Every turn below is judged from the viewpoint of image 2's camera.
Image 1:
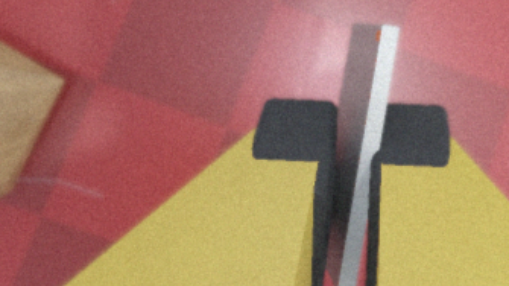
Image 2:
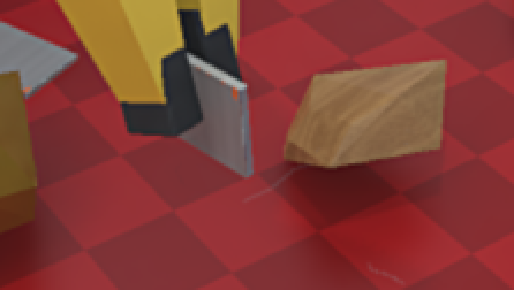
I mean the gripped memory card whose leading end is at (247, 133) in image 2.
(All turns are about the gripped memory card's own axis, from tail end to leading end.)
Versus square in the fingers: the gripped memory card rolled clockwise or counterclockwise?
counterclockwise
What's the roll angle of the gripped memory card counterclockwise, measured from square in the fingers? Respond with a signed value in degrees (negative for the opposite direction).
11
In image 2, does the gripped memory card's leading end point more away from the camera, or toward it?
toward
